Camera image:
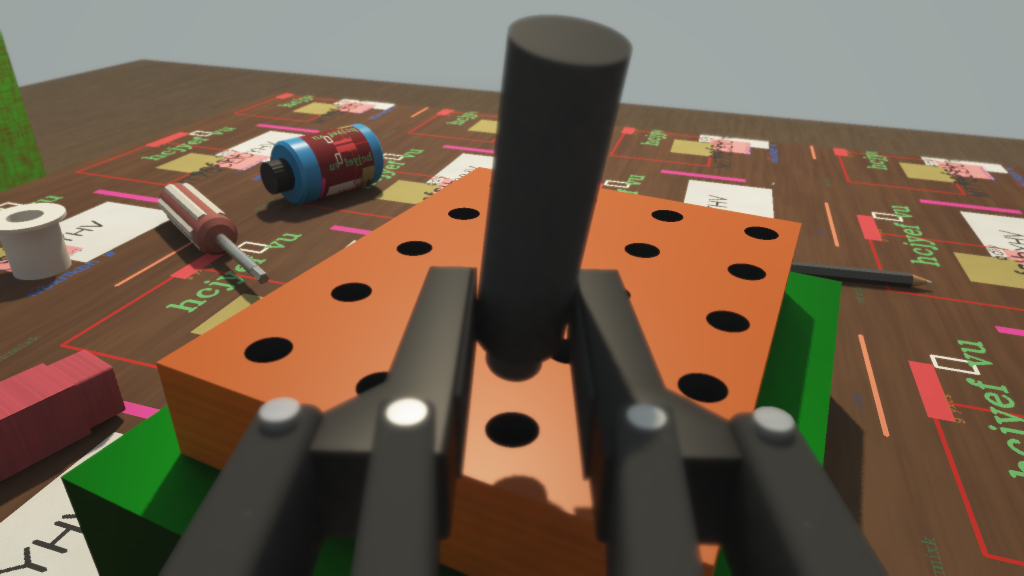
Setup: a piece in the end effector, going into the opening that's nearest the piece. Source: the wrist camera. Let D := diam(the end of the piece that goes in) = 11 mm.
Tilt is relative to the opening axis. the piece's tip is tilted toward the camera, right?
no

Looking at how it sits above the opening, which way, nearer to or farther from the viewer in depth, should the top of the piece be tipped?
Away from the viewer

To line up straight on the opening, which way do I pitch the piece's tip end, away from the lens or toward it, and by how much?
Toward the lens, 12°

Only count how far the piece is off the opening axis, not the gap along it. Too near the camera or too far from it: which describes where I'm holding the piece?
Too near the camera.

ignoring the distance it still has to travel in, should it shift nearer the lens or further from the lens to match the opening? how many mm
further from the lens, 2 mm

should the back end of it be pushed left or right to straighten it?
left

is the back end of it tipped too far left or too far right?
right

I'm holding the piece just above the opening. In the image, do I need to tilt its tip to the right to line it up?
Yes
